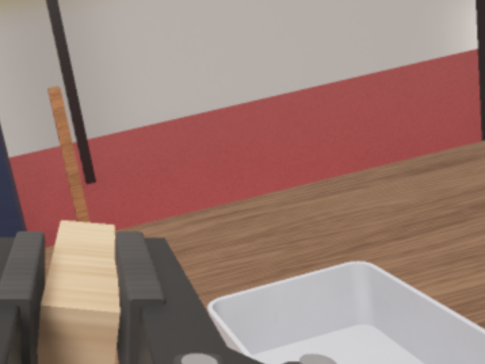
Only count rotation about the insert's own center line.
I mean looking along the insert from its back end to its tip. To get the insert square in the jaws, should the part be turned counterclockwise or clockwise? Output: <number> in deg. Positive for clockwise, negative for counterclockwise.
-5

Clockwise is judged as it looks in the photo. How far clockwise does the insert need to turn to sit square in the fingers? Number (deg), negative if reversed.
-5

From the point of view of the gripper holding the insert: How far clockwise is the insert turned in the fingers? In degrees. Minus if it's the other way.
5
